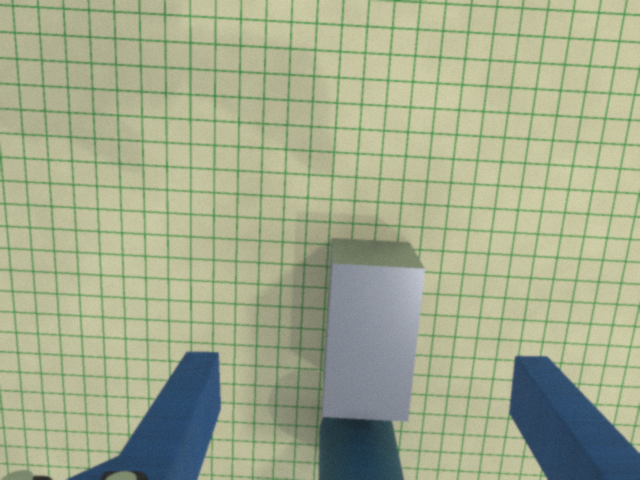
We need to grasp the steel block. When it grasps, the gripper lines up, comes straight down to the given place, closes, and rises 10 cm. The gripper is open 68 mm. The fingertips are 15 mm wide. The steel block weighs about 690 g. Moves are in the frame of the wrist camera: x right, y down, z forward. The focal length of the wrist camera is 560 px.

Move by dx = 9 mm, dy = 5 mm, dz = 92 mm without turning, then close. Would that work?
Yes

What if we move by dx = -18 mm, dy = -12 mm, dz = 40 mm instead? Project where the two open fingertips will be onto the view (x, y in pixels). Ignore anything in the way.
[185, 309] and [408, 311]

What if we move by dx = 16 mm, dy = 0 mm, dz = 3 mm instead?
[289, 378] and [573, 381]

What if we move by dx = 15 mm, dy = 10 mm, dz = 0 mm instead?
[284, 426] and [575, 430]

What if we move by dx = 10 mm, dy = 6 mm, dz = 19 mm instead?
[271, 387] and [526, 390]

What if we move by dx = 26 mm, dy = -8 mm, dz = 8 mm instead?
[330, 339] and [606, 343]

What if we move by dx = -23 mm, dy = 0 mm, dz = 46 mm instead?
[173, 344] and [388, 347]

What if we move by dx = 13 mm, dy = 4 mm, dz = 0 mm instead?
[274, 396] and [566, 400]

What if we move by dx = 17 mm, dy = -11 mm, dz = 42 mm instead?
[299, 311] and [520, 313]
